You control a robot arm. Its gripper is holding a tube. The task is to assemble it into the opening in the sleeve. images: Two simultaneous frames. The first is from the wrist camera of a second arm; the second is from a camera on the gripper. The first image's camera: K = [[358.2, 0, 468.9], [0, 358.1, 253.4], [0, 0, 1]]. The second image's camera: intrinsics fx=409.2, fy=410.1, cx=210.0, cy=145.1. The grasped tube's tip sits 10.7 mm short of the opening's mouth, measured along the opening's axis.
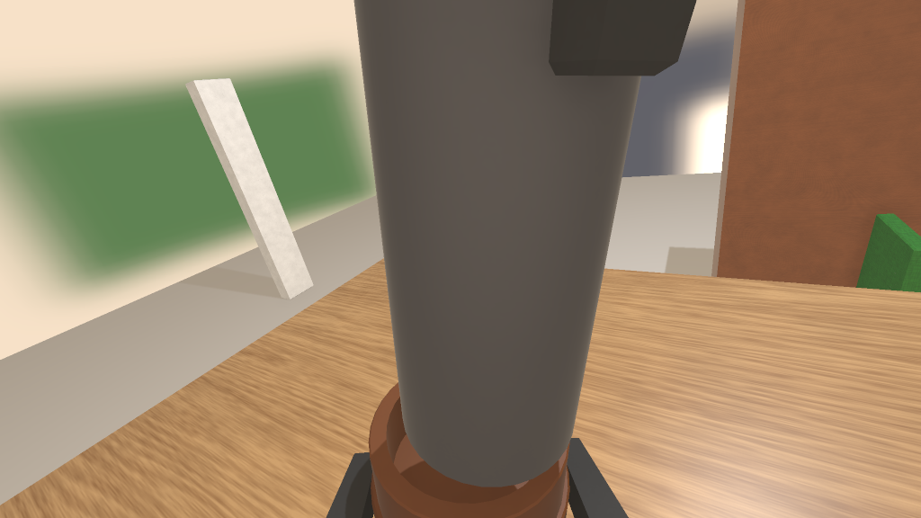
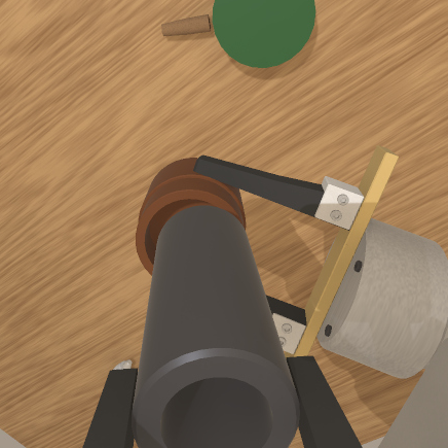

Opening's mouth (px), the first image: [468, 419]
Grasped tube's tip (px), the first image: [487, 401]
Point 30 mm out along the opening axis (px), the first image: [466, 321]
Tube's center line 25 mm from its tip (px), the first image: [490, 312]
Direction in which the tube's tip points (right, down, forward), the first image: [0.00, 0.90, 0.44]
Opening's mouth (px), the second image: [190, 242]
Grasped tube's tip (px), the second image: [202, 248]
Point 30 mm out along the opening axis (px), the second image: [187, 279]
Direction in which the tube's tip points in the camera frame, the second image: [-0.06, -0.24, 0.97]
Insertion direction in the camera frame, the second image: [0.00, -0.24, 0.97]
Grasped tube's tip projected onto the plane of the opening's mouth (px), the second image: [203, 236]
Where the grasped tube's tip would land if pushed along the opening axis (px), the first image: [487, 433]
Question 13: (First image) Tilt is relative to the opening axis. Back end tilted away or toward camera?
toward
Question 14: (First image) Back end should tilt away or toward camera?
away
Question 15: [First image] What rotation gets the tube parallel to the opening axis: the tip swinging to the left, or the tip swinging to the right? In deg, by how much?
1° right
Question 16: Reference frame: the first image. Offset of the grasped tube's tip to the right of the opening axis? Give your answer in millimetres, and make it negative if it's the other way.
5
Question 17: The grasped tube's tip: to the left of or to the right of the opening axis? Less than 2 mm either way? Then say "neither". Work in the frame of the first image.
Right
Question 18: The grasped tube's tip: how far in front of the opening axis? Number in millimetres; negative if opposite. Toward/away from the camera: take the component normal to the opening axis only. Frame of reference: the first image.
4
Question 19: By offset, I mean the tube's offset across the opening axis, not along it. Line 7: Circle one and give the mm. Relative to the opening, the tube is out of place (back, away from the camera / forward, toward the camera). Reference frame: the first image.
Forward, toward the camera, 4 mm
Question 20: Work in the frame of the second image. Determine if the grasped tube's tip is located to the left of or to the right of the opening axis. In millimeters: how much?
6 mm right
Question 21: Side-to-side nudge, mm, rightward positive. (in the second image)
-6 mm
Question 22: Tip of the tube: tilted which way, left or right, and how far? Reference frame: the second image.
3° to the left
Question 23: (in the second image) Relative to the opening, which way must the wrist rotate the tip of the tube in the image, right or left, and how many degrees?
Right, 3 degrees
